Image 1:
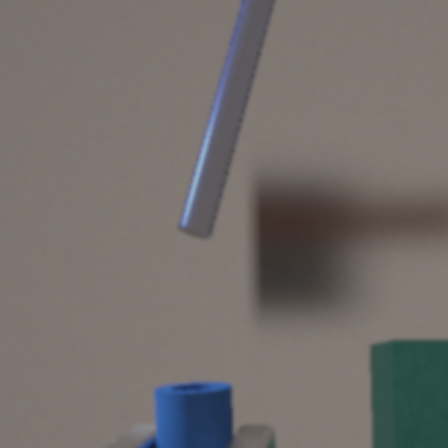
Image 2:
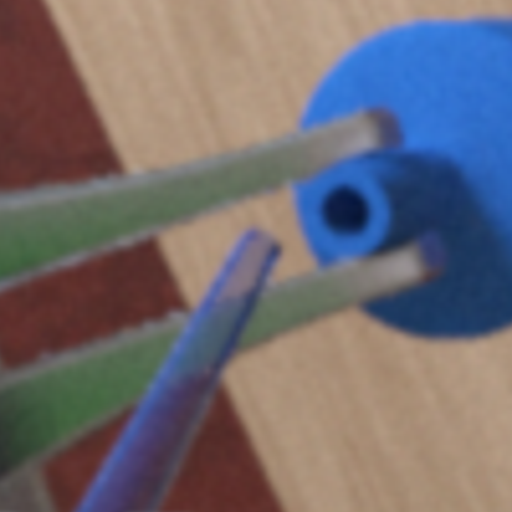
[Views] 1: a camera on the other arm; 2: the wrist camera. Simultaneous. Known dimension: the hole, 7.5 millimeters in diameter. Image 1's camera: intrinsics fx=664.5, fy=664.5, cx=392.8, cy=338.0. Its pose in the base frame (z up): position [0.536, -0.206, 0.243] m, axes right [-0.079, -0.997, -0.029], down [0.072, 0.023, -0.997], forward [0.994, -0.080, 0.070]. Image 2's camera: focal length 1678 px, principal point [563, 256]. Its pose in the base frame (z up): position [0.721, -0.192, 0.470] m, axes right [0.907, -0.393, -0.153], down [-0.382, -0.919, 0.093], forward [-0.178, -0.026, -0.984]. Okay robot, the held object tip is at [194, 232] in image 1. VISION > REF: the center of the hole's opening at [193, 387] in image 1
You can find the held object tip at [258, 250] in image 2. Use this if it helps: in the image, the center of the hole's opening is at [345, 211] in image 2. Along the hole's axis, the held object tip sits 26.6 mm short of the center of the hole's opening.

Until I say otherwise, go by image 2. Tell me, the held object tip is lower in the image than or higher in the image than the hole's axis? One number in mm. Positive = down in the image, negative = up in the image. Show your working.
Tip at [258, 250], hole at [345, 211]
Gap along the axis ≈ 26.6 mm
Pushed straight in, it lands at [345, 222]
Its miss has a component of 10.0 px down in the image
Scale that way ≈ 7.19 px/mm
Offset = 10.0 / 7.19 = 1.4 mm
So: 1.4
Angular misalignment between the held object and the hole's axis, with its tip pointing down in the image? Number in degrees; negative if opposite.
-12
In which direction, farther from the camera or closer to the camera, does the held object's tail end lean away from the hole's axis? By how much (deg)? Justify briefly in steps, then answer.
Tip at [258, 250]
50 mm back along its center line: [182, 392]
If it were straight, that would be at [19, 325]
The difference has a component of 115.8 px closer to the camera
At about 8.94 px/mm, that's 115.8 / 8.94 = 13.0 mm
Its tail end leans asin(13.0 / 50) = 15° that way, so its tip points farther from the camera
So: 15° closer
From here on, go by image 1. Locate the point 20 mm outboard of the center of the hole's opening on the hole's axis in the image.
[188, 271]
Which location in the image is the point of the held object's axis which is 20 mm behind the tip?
[224, 126]
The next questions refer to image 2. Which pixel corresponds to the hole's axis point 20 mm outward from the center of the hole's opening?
[281, 231]
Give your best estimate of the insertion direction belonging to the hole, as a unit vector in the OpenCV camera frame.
[0.29, -0.15, 0.95]
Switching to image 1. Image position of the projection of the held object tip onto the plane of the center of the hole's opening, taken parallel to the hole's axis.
[200, 387]
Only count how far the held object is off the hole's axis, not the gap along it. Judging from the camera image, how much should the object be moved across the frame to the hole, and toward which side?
1.2 mm toward the left
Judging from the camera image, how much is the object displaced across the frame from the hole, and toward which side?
1.2 mm toward the right
